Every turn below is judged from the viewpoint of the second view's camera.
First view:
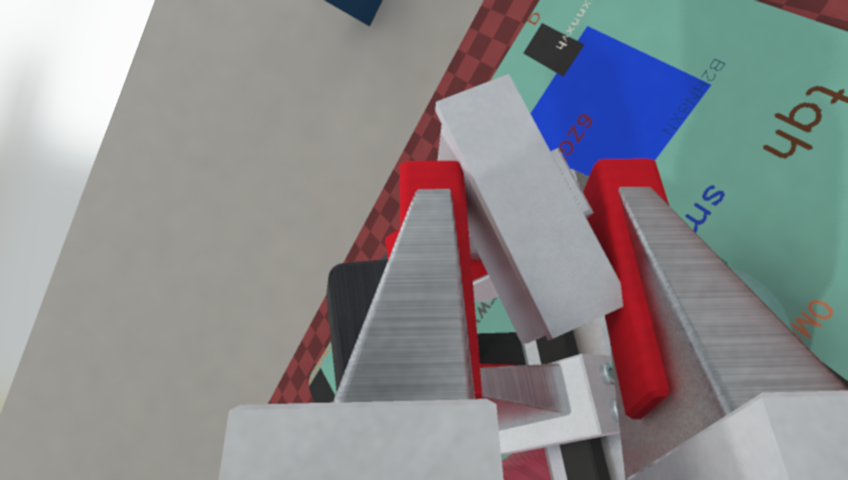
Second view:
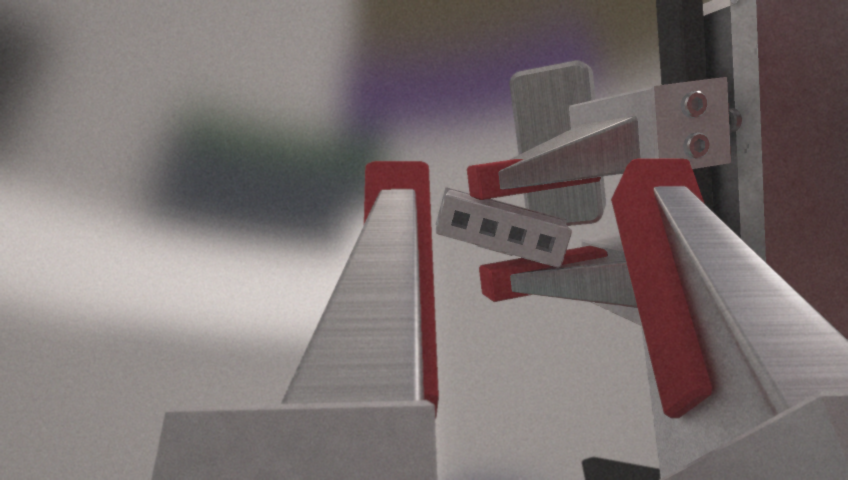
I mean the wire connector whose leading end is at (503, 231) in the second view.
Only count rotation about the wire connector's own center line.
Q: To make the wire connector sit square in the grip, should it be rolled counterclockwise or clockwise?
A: counterclockwise
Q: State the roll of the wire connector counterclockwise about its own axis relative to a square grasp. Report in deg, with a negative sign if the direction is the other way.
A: -23
